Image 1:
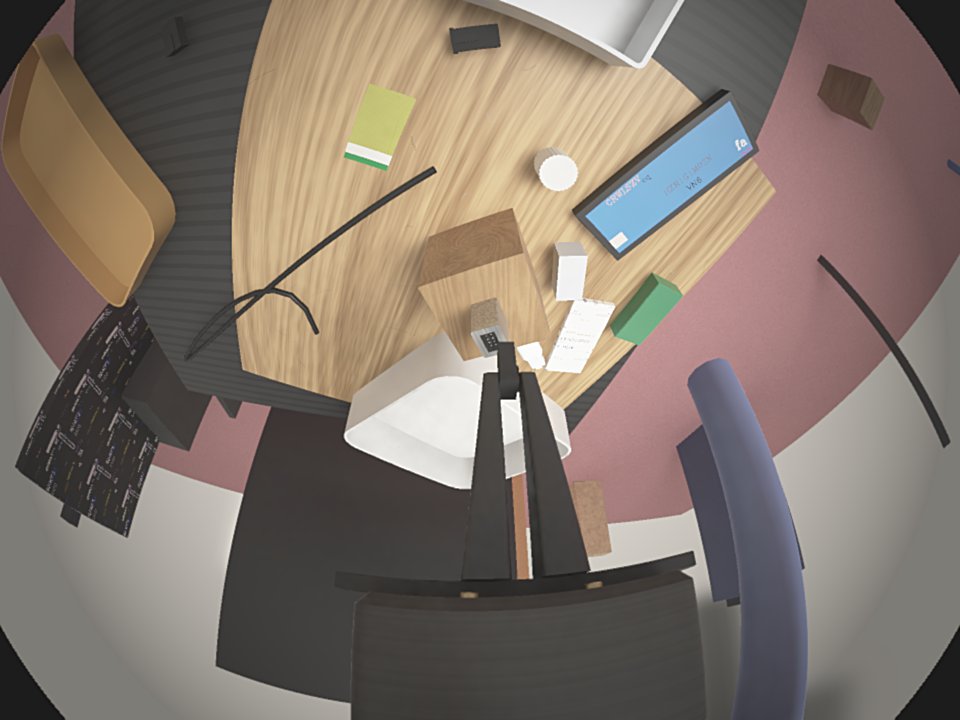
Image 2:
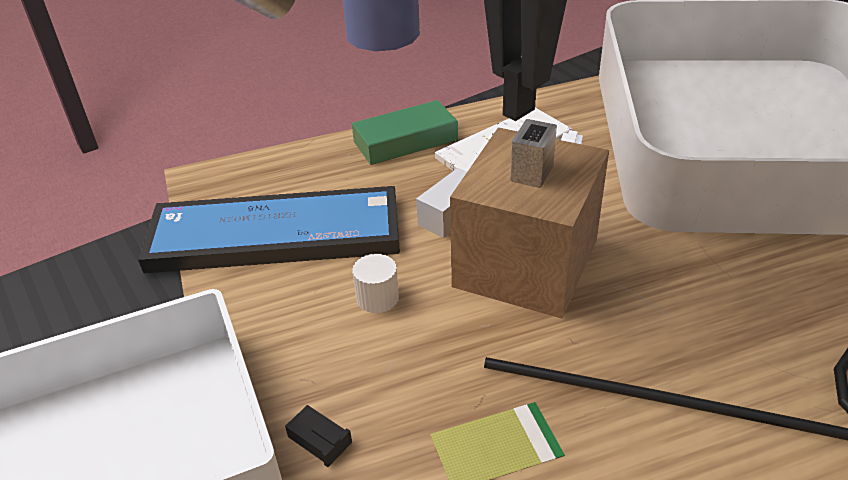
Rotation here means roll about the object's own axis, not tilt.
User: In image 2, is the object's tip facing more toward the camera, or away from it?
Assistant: away
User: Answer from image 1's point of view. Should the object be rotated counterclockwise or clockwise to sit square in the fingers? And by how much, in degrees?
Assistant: 0°
